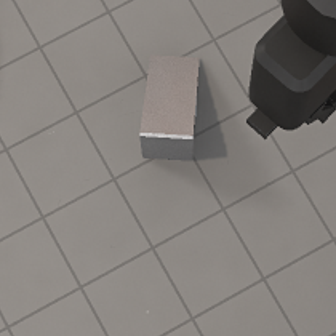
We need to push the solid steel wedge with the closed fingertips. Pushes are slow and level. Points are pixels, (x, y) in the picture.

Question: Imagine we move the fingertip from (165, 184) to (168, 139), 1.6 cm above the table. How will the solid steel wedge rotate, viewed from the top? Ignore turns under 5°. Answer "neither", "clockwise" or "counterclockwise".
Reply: neither
